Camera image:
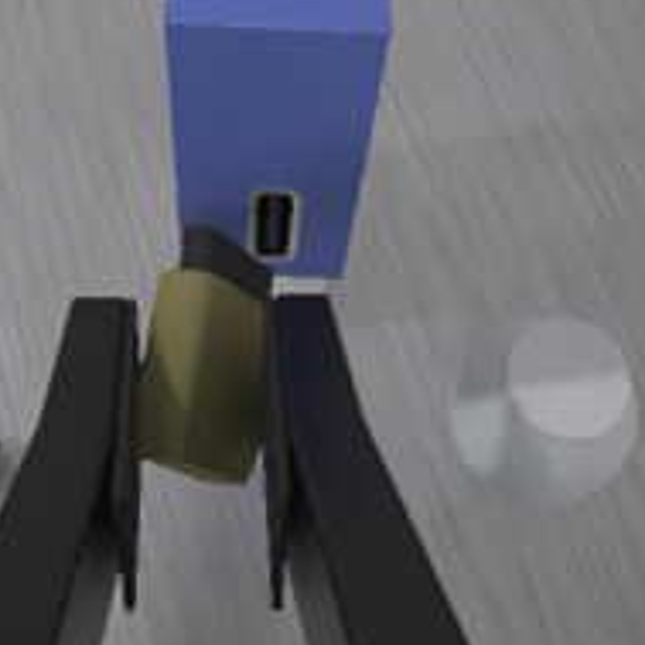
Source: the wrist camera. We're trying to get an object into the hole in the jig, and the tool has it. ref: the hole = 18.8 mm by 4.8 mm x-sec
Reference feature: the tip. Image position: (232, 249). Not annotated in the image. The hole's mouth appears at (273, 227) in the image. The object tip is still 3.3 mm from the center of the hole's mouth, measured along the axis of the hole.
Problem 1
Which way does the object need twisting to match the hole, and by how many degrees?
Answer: Clockwise, 30°
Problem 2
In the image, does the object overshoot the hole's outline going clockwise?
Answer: No.
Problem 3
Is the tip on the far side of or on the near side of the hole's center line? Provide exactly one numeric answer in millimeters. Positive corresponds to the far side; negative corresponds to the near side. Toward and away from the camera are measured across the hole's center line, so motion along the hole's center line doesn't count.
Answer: 1
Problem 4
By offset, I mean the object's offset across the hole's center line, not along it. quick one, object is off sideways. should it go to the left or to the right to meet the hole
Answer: to the right
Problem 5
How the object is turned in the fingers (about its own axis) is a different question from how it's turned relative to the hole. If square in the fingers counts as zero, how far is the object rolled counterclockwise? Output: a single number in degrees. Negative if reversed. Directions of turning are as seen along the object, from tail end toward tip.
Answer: 31
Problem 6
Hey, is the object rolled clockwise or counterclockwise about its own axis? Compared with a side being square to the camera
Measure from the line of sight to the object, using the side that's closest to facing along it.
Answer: counterclockwise
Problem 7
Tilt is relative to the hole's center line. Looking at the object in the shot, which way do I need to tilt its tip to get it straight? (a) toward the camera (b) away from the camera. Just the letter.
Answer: b
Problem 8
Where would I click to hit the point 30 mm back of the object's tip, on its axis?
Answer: (193, 470)
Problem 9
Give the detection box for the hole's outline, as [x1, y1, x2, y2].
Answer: [254, 192, 293, 257]
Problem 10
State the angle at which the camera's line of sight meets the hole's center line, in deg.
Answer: 62 degrees
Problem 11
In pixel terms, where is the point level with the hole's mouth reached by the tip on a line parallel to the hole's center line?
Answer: (233, 228)
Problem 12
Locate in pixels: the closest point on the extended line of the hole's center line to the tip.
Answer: (272, 248)
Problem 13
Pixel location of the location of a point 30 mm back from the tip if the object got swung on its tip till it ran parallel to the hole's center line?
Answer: (216, 466)
